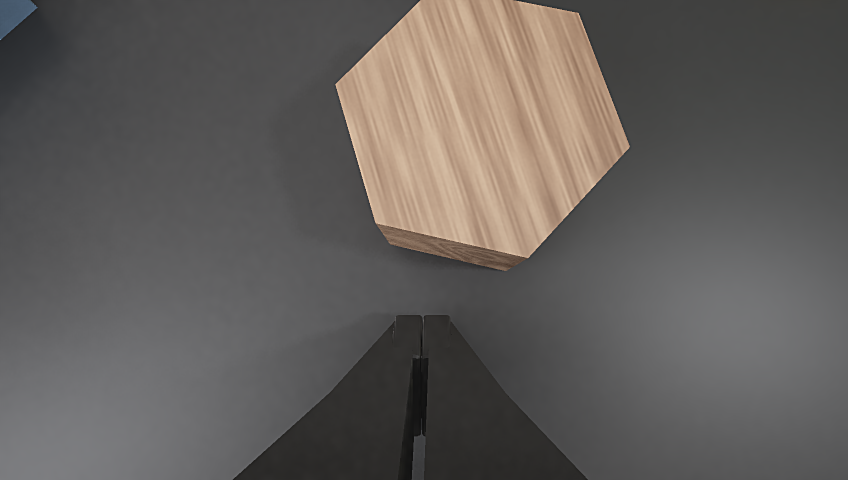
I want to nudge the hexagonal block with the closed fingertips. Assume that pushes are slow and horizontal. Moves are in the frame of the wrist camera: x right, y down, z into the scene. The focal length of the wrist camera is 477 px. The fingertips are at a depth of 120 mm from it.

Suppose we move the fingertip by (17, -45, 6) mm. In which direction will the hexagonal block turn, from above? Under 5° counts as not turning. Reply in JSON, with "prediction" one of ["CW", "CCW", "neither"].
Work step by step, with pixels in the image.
The push goes from (423, 351) to (486, 174).
In the image, it goes mostly up.
The center of mass is at (474, 141). Projected to the push's height, it's at (471, 154).
The push's line passes right of the center of mass.
Pushing up, right of the center of mass, turns it counterclockwise.
Answer: {"prediction": "CCW"}

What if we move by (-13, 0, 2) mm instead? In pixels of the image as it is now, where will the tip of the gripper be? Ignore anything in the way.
(370, 349)

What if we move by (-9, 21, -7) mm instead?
(385, 447)
